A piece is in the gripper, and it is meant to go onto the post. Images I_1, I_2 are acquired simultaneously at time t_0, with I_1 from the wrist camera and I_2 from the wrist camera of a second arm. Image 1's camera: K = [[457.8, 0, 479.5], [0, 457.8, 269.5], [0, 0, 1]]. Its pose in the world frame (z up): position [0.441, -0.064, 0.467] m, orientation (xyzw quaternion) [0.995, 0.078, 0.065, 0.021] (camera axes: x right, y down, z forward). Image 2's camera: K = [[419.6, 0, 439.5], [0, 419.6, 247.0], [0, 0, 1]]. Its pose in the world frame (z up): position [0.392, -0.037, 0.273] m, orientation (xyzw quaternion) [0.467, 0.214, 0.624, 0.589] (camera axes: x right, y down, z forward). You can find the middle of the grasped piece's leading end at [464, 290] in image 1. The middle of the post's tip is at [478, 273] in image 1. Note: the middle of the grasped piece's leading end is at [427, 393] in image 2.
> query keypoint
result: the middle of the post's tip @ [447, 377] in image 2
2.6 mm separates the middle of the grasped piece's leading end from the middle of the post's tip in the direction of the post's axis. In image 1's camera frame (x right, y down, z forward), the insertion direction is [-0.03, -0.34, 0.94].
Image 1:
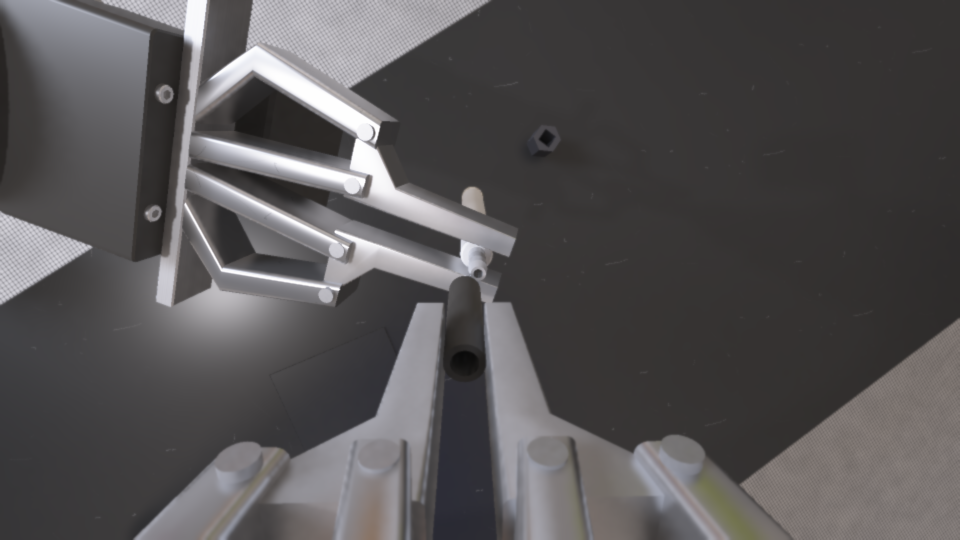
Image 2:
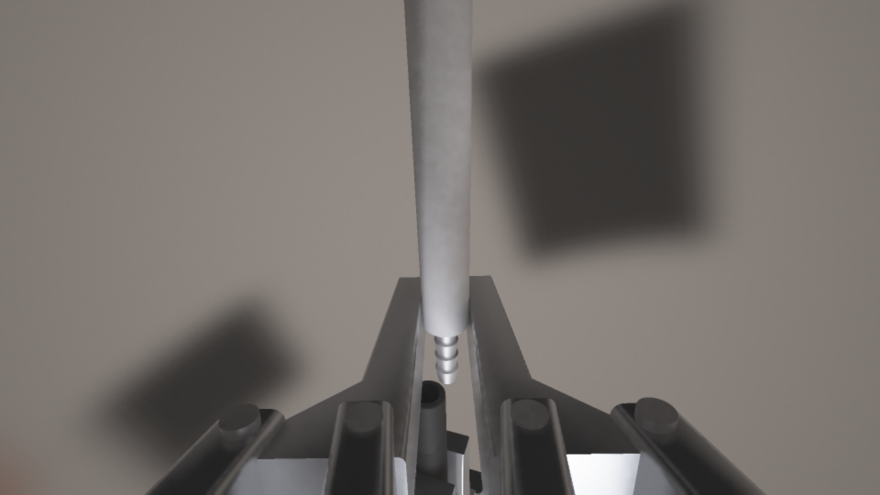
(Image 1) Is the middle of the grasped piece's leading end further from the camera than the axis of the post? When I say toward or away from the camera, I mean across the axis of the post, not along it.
Yes
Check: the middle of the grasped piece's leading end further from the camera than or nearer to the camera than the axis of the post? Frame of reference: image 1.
Further
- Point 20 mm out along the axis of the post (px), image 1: [480, 304]
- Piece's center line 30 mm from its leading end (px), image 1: [464, 346]
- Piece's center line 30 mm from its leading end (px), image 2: [432, 471]
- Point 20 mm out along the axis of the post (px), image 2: [448, 432]
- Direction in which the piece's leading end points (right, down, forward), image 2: [-0.03, -0.87, -0.50]
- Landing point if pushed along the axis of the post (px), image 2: [427, 385]
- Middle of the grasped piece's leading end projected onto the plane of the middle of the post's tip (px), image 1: [464, 286]
